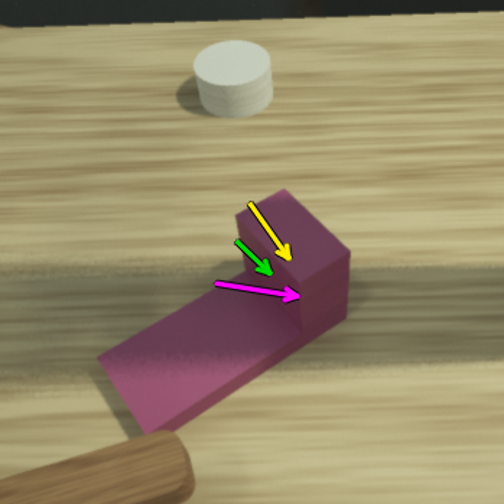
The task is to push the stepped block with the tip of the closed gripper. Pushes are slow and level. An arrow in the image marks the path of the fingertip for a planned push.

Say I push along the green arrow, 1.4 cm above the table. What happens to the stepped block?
It slides, and turns clockwise by about 20° (seen from above).
